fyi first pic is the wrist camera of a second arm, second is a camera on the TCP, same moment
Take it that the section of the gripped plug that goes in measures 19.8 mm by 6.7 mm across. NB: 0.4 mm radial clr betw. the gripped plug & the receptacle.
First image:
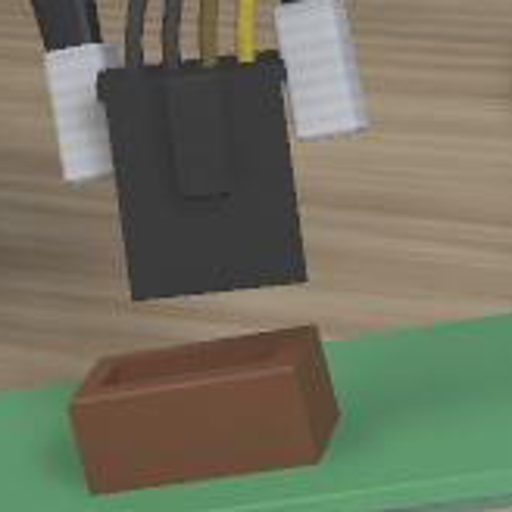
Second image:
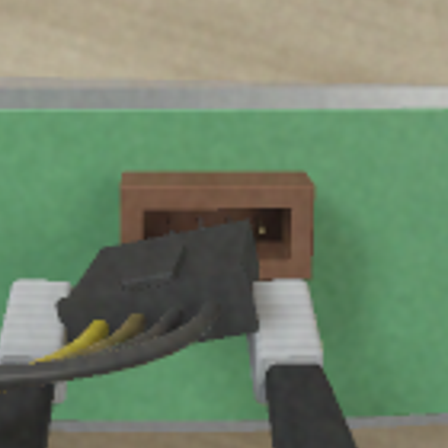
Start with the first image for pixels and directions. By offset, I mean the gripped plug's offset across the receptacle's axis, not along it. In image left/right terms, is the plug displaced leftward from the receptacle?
No
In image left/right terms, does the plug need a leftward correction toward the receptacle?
Yes
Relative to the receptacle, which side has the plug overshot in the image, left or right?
Right
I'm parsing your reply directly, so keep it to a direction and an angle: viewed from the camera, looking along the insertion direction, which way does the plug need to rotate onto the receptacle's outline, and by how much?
clockwise 13°
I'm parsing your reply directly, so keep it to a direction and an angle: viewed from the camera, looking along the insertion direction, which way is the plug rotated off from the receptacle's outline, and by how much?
counterclockwise 13°
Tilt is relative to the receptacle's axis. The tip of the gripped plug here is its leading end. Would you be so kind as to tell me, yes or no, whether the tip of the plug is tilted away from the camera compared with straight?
Yes
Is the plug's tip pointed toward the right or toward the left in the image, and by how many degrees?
Toward the left, 7°
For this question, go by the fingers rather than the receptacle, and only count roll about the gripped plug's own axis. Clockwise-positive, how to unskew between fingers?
+13°
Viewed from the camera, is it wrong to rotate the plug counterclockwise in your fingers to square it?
Yes
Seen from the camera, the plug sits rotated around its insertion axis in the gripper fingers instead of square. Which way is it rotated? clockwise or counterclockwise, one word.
counterclockwise
